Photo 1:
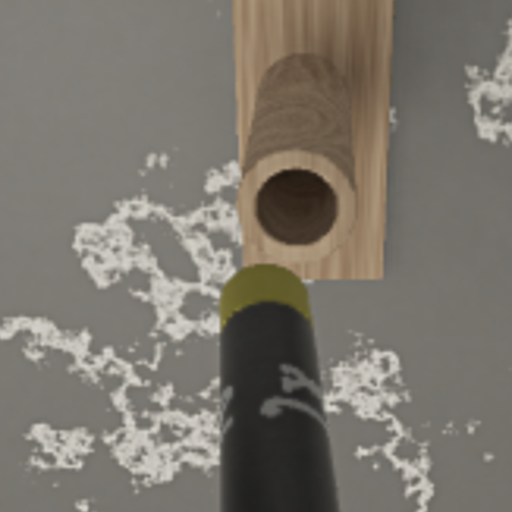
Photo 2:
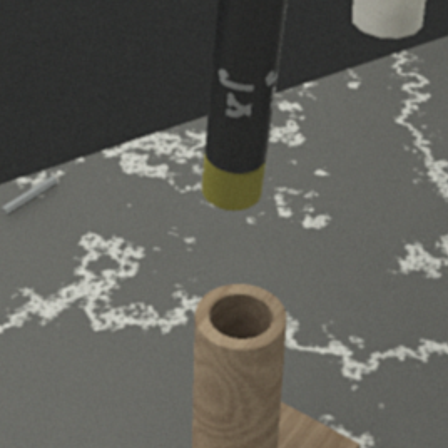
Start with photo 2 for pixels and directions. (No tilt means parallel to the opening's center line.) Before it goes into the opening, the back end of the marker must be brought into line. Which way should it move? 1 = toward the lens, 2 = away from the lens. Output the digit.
2
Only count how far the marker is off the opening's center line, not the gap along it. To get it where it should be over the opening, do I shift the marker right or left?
right
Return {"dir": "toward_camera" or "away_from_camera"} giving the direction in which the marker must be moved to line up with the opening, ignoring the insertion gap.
{"dir": "toward_camera"}
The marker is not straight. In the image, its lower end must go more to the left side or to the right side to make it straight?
right
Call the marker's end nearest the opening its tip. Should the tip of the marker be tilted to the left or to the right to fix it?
The tip should be tilted to the right.
